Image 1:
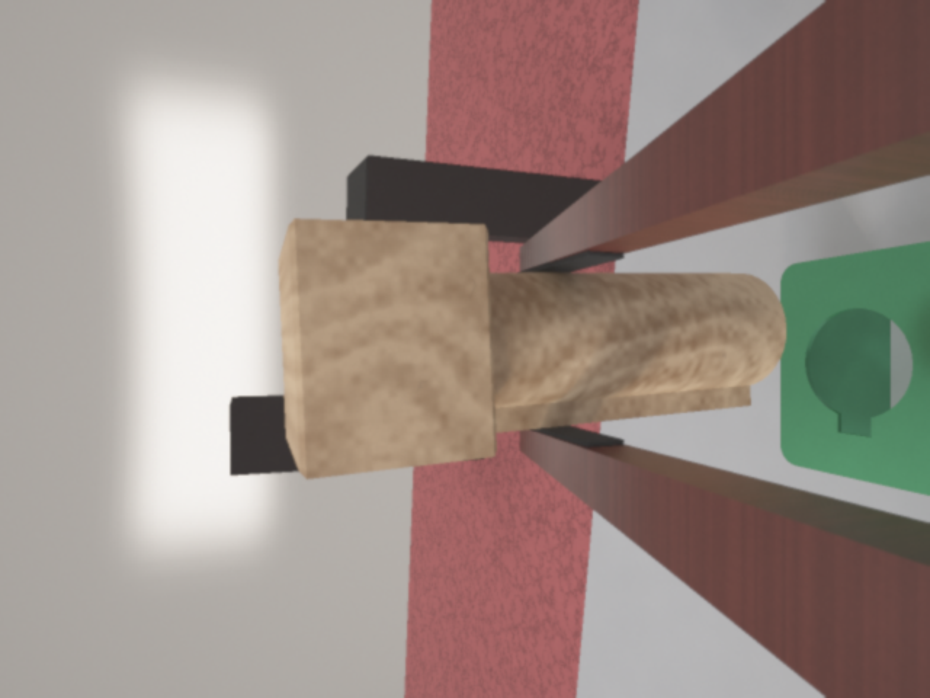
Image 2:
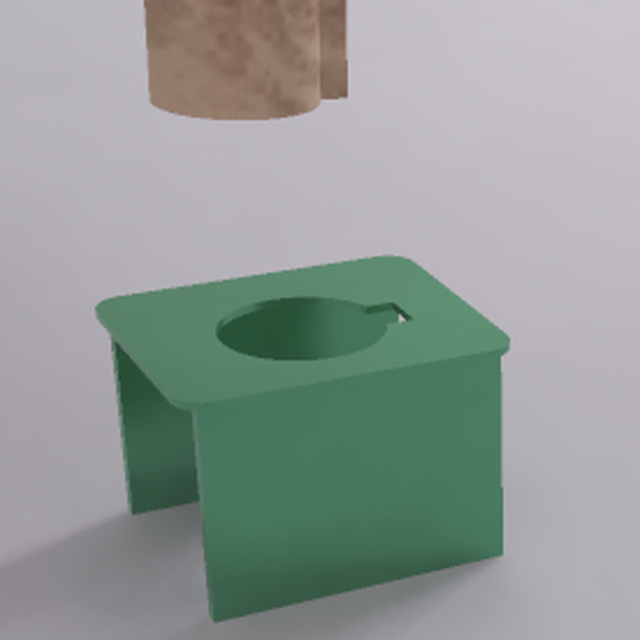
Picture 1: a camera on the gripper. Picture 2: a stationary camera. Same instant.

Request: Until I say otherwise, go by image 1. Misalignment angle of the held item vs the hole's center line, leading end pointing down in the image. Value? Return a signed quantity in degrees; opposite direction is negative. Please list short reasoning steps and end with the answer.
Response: Leading end at (736, 330)
50 mm back along its center line: (584, 336)
If it were straight, that would be at (580, 327)
The difference has a component of 8.9 px down in the image
At about 3.94 px/mm, that's 8.9 / 3.94 = 2.3 mm
Its rear end leans asin(2.3 / 50) = 3° that way, so its leading end points up in the image
So: -3
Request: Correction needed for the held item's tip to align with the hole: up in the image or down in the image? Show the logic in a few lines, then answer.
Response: Leading end at (736, 330), hole at (853, 363)
Gap along the axis ≈ 48.2 mm
Pushed straight in, it lands at (859, 331)
Its miss has a component of 31.8 px up in the image
Scale that way ≈ 3.21 px/mm
Offset = 31.8 / 3.21 = 9.9 mm
So: down
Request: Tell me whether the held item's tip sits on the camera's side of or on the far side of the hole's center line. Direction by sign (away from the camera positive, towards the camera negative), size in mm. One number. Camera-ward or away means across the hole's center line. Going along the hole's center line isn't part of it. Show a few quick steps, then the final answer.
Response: Image 1: leading end at (736, 330), hole at (853, 363)
Image 2: leading end at (235, 100), hole at (302, 327)
Let g be the gap along the axis, d the offset away from image 1's camera, and s the offset downward in image 1
s ≈ -9.9 mm
In image 1 it looks 27.2 mm out along the axis: 0.6 g + 0.8 d + 0.03 s = 27.2
In image 2 it looks 44.0 mm out along the axis: 0.93 g - 0.35 d + 0.13 s = 44.0
Solving: g = 48.1 mm, d = -1.7 mm
So: -1.7
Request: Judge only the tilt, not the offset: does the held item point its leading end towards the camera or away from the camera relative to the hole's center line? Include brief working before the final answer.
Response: If it were straight, the held item would be seen about 46° from end-on
It's seen about 44° from end-on
Its rear end leans 46 - 44 = 2° towards the camera, so its leading end points away from the camera
So: away
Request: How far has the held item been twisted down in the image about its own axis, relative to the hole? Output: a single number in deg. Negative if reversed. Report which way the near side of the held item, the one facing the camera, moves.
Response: 0
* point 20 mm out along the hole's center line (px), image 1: (805, 363)
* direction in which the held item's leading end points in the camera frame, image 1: [0.94, -0.05, 0.35]
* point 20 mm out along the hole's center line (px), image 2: (296, 235)
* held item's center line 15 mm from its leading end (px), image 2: (232, 21)
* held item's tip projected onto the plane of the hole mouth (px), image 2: (252, 332)
